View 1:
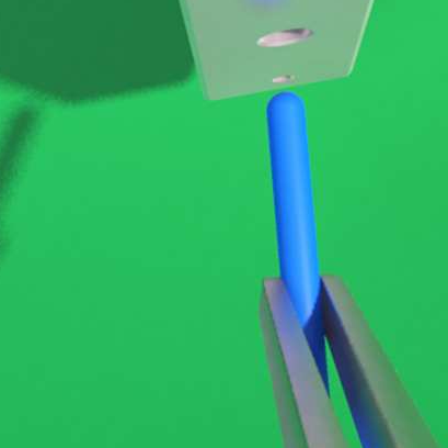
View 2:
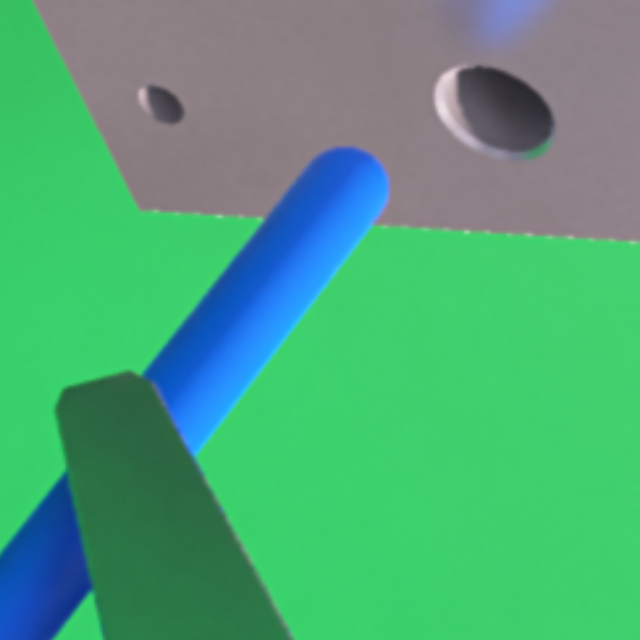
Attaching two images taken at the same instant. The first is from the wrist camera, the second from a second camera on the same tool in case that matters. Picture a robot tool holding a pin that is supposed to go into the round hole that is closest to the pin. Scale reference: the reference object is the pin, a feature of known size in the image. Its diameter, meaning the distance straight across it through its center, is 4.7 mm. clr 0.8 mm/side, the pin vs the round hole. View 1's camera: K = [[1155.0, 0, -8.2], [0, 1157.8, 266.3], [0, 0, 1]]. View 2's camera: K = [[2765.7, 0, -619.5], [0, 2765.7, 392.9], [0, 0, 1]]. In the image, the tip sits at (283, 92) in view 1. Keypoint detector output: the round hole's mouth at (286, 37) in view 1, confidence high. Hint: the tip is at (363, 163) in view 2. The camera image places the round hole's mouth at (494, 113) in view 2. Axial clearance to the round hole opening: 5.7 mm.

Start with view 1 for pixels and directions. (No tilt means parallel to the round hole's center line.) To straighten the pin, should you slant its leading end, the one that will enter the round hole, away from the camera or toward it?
toward
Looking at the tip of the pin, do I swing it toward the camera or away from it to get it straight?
Toward
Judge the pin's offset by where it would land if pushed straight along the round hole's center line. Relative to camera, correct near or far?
Near
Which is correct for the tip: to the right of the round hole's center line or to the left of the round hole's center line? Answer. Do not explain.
Left
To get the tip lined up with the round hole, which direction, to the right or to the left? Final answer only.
Right
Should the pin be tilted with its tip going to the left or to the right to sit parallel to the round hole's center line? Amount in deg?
4° left
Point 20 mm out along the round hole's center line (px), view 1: (311, 197)
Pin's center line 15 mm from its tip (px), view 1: (293, 209)
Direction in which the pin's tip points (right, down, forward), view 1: [-0.05, -0.99, 0.12]
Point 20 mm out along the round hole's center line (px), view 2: (316, 360)
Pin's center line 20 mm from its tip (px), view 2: (183, 394)
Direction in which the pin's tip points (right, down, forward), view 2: [0.63, -0.64, 0.44]
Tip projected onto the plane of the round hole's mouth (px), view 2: (412, 97)
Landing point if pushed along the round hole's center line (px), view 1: (276, 48)
